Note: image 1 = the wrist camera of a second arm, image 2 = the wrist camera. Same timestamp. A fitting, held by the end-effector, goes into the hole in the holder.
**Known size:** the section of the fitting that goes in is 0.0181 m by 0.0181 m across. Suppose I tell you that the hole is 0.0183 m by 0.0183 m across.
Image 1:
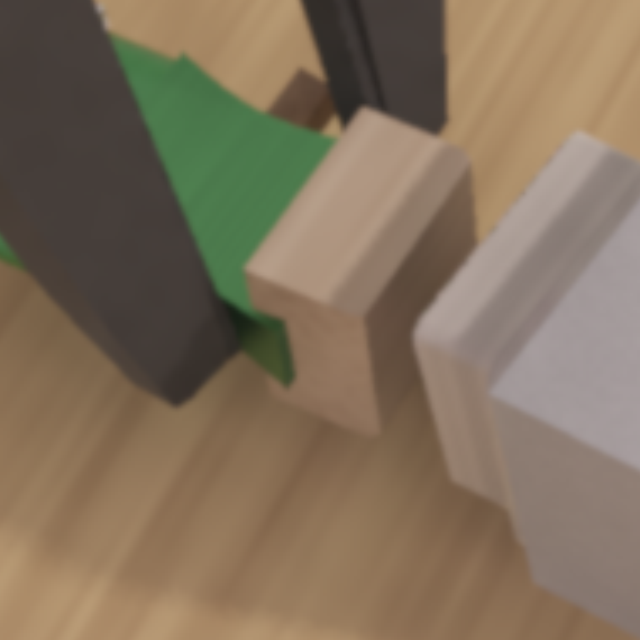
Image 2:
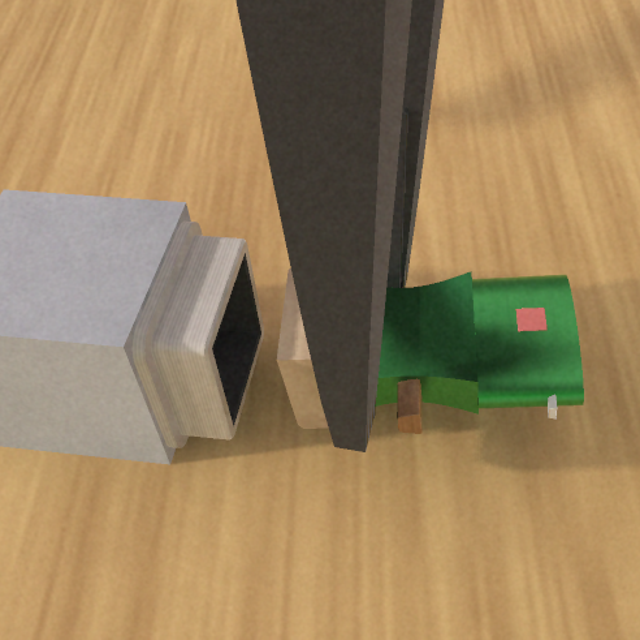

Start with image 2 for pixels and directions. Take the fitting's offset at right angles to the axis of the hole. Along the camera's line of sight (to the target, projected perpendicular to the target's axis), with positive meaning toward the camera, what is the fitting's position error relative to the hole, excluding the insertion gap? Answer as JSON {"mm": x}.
{"mm": -3}
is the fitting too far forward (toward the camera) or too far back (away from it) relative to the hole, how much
too far back, 3 mm
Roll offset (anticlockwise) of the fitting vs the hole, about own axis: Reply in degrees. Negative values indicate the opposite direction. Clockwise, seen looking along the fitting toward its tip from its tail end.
2.3
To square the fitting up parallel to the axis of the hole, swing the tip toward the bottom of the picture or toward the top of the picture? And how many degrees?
7.3° up
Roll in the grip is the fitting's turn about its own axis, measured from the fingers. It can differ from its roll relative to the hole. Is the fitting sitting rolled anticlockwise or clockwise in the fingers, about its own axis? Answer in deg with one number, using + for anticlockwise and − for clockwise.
2.9
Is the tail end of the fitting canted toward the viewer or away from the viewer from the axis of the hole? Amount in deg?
0.5° away
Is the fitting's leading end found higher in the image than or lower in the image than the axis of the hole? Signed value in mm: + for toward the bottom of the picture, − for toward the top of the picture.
0
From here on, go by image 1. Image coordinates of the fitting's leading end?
[425, 299]
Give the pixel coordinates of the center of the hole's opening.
[512, 307]
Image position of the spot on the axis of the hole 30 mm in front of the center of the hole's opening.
[208, 156]
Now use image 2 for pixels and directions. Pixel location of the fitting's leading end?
[293, 348]
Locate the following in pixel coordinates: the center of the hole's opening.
[239, 340]
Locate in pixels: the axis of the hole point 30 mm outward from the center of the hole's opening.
[435, 357]
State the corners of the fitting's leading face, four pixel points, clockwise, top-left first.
[288, 270], [306, 338], [298, 425], [276, 359]
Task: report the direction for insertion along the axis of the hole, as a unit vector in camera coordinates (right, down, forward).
[-0.99, -0.08, 0.11]
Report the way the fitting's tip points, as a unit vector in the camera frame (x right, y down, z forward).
[-0.99, 0.04, 0.10]
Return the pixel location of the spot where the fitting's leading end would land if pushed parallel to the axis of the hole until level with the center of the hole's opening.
[244, 343]
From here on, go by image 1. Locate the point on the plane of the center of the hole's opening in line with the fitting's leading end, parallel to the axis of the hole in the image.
[505, 339]
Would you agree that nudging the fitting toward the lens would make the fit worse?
No
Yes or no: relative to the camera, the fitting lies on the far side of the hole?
Yes
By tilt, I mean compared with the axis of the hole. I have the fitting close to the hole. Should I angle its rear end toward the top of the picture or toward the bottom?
Top
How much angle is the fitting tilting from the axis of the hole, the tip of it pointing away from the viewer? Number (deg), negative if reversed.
6.5
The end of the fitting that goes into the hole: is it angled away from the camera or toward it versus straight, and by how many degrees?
Away from the camera, 6.5°
